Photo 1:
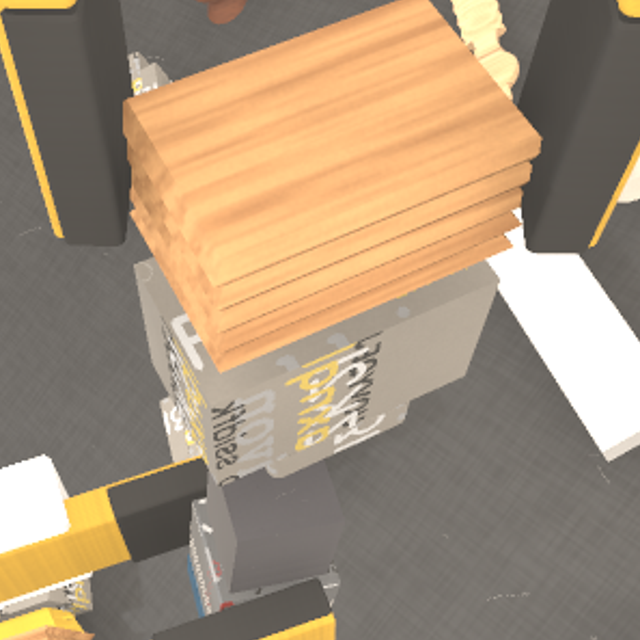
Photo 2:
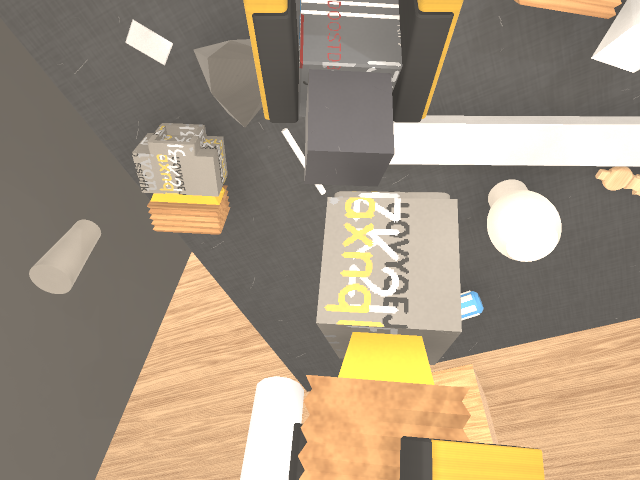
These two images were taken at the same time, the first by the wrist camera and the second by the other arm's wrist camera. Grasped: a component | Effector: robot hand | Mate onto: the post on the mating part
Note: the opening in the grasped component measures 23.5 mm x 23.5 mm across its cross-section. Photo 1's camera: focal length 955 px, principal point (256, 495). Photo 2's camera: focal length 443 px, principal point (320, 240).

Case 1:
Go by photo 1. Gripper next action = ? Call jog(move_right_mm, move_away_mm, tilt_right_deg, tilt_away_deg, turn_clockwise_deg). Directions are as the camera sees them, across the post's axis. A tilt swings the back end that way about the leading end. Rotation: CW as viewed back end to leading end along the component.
jog(-1.9, -17.5, 4, 7, 12)
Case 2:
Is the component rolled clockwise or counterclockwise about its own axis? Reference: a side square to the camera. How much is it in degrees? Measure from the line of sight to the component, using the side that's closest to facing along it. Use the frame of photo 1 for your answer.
Counterclockwise, 32°
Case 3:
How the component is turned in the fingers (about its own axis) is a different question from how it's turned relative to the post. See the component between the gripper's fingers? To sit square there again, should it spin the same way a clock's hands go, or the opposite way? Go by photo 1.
It should spin the same way as a clock's hands, by 28°.
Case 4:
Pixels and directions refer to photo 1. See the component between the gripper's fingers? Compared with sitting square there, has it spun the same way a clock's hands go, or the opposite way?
It has spun the opposite way to a clock's hands, by 28°.
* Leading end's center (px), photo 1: (306, 390)
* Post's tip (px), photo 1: (277, 483)
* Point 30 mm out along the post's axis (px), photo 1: (294, 398)
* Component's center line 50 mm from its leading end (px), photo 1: (319, 233)
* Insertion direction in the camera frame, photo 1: [-0.09, 0.51, 0.86]
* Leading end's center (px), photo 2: (390, 216)
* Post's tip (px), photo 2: (345, 170)
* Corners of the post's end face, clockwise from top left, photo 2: (307, 150), (394, 153), (377, 186), (304, 184)
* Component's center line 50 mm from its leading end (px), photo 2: (385, 387)
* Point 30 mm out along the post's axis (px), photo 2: (346, 271)
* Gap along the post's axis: 10.5 mm
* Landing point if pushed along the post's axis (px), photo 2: (389, 184)
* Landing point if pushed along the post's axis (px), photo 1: (299, 419)
